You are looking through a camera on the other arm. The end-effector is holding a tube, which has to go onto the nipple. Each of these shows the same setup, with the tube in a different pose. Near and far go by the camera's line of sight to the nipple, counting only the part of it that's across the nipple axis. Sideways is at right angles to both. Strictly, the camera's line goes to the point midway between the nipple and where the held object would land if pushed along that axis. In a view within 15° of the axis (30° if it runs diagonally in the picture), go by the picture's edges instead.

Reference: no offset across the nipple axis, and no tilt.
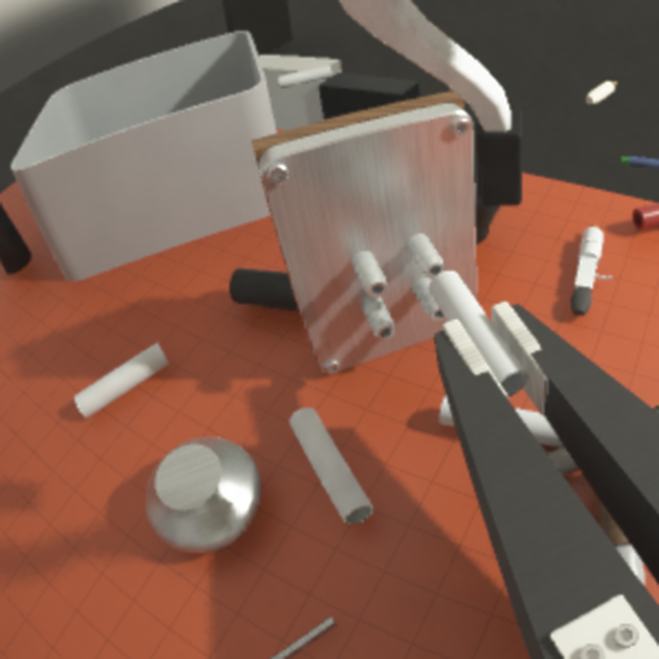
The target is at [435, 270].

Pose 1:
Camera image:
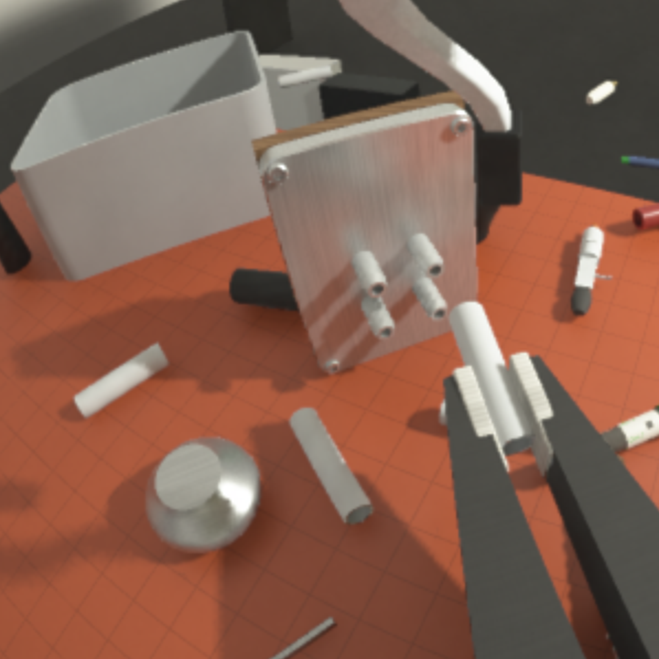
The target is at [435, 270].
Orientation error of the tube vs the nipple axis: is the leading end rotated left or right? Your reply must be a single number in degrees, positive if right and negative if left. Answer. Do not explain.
10.5
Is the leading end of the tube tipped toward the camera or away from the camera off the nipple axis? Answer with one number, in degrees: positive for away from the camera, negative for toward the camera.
-2.8
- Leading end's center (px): [465, 313]
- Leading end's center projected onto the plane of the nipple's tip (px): [435, 267]

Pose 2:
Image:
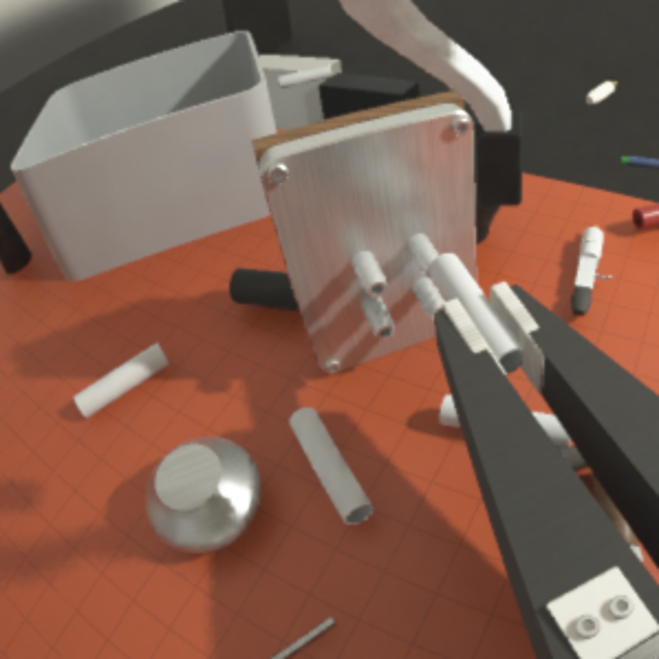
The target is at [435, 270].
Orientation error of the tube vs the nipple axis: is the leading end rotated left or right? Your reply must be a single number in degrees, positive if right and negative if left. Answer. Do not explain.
0.0
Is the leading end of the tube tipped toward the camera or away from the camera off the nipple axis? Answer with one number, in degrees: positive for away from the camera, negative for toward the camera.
0.0
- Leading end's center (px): [443, 266]
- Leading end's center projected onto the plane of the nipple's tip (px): [441, 263]

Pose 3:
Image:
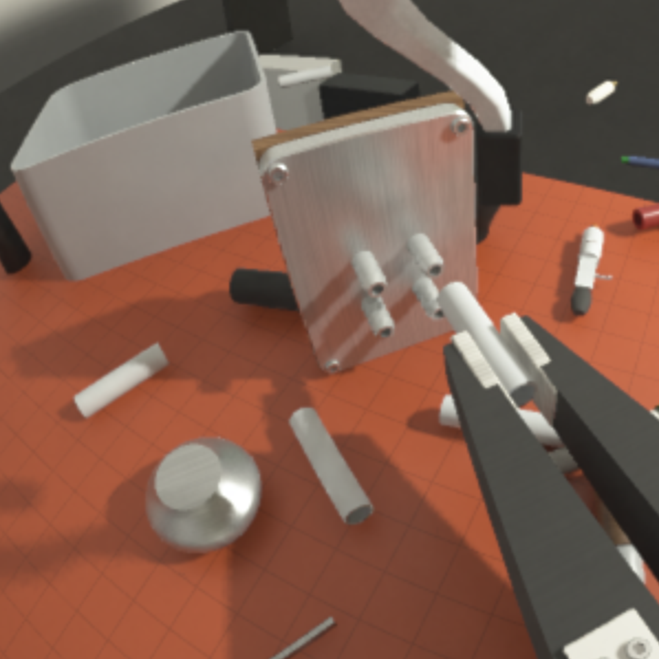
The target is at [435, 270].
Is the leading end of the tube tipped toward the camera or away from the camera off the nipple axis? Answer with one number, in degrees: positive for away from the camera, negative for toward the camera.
1.2
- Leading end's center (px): [451, 295]
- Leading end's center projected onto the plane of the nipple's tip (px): [438, 276]

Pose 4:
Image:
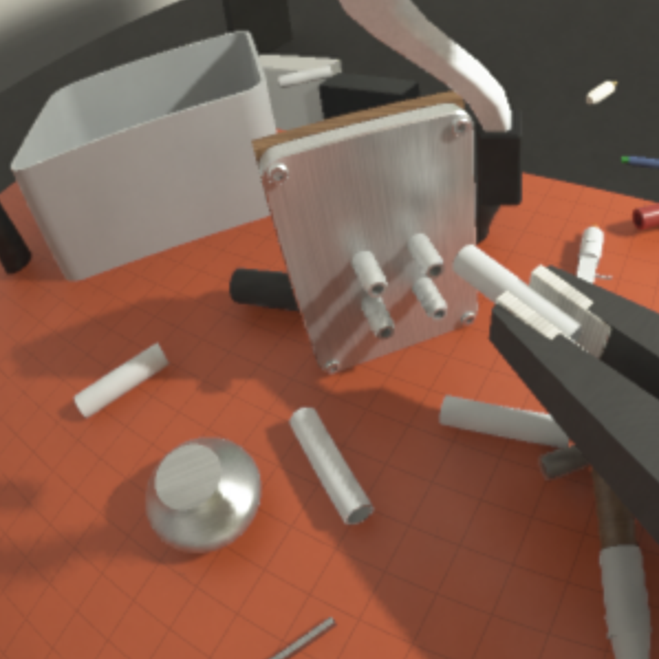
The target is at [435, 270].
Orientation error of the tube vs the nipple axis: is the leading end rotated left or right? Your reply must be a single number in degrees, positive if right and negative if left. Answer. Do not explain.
-15.0
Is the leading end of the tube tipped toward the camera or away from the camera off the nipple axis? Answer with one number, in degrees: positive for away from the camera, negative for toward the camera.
-14.4
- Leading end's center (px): [463, 258]
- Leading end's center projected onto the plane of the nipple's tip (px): [460, 253]

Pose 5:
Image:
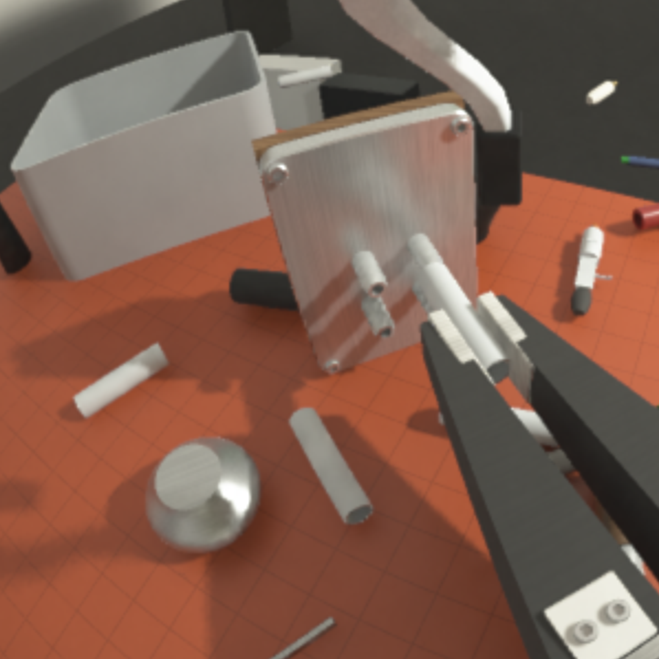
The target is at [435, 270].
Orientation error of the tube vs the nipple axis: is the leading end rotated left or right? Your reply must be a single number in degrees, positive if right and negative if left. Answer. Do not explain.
0.0
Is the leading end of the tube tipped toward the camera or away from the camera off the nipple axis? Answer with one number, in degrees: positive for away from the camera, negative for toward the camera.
0.0
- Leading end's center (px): [431, 275]
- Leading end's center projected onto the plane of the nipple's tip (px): [430, 273]

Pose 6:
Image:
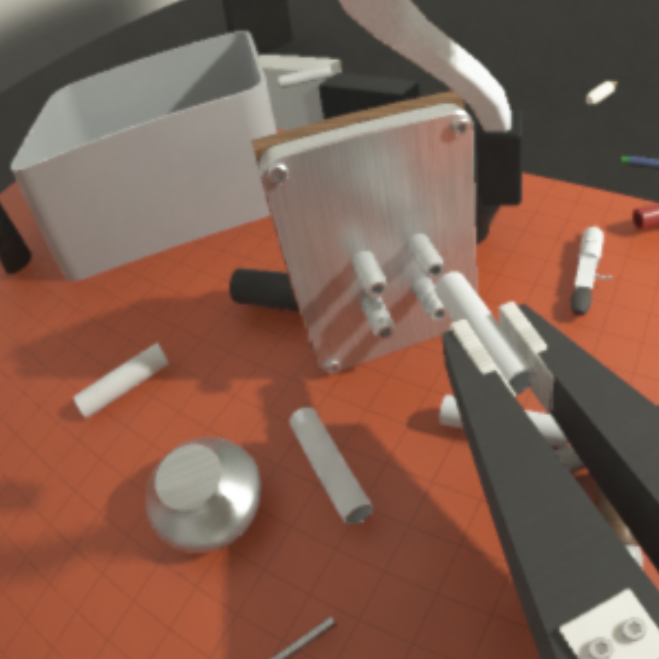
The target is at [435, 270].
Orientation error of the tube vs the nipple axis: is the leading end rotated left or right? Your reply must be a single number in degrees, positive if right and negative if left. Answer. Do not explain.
-0.8
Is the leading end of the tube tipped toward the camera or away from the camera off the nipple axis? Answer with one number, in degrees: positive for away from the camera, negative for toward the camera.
0.2
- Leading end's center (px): [449, 284]
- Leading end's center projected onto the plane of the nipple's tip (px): [441, 272]

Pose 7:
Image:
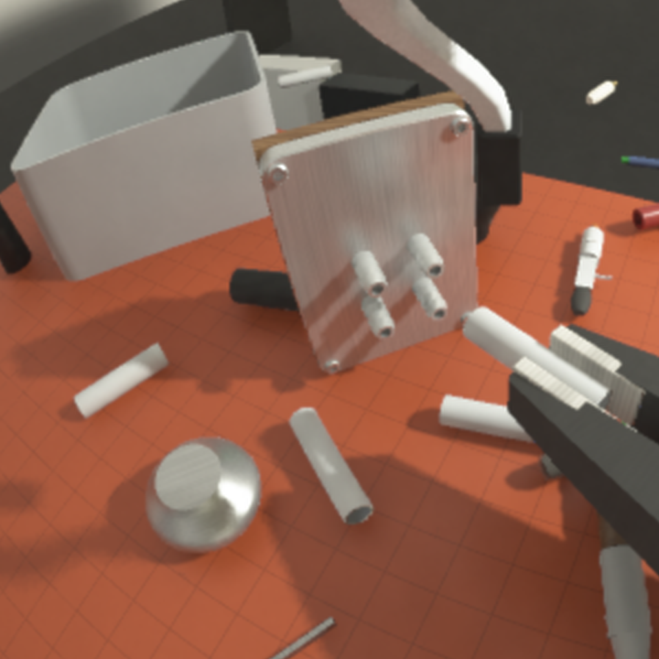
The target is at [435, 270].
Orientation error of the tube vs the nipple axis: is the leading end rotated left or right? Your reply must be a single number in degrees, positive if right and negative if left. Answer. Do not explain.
-18.5
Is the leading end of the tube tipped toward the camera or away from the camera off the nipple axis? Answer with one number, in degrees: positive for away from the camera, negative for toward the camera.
-7.8
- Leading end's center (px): [475, 322]
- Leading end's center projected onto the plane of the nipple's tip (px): [438, 267]
